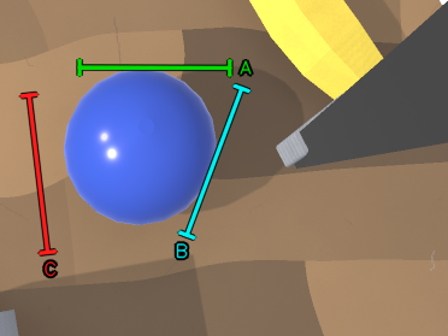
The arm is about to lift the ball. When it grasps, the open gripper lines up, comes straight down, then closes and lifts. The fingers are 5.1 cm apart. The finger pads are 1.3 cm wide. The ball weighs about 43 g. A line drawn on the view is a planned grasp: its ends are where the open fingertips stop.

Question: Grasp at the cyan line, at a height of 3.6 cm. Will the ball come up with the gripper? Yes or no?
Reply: No
